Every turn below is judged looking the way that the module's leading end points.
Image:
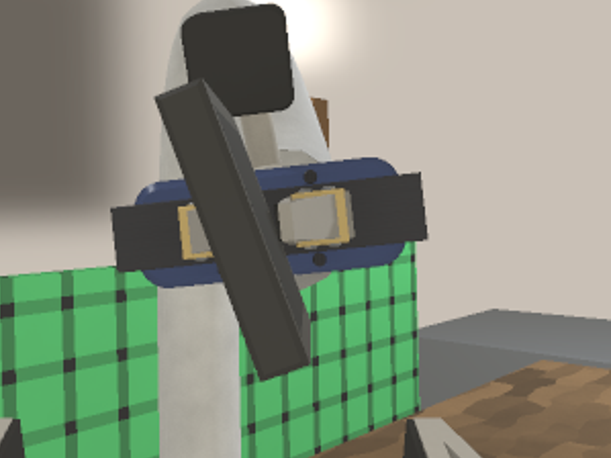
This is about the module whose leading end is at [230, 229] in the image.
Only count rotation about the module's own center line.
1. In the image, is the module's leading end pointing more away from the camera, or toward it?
Toward
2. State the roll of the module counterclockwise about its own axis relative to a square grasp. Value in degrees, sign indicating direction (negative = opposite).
-14.4
